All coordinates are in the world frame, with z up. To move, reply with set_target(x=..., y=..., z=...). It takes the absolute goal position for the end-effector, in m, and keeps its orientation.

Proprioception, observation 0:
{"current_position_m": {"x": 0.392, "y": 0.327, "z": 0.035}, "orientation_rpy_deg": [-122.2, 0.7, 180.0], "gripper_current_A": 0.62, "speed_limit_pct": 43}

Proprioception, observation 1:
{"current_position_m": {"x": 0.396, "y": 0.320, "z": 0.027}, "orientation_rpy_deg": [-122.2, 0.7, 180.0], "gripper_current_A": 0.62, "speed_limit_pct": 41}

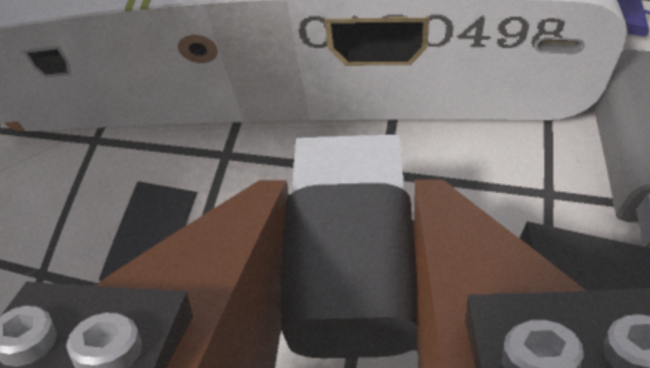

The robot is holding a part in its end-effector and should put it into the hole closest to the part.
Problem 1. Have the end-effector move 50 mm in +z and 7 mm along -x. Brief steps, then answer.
Now at {"x": 0.396, "y": 0.320, "z": 0.027}
Move by {"x": -0.007, "y": 0.000, "z": 0.050}
x: 0.396 - 0.007 = 0.389
y: 0.320 + 0.000 = 0.320
z: 0.027 + 0.050 = 0.077
=> set_target(x=0.389, y=0.320, z=0.077)

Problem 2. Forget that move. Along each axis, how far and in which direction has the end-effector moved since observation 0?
{"x": 0.004, "y": -0.007, "z": -0.008}
